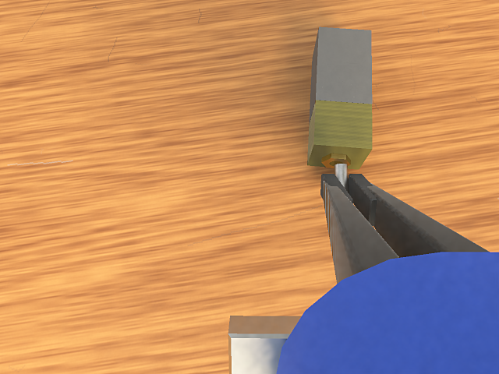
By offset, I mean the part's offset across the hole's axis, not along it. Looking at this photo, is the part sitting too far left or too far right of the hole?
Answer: It's sitting too far right.

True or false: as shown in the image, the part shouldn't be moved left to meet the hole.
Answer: False

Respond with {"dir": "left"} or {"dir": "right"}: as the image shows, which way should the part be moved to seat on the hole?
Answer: {"dir": "left"}
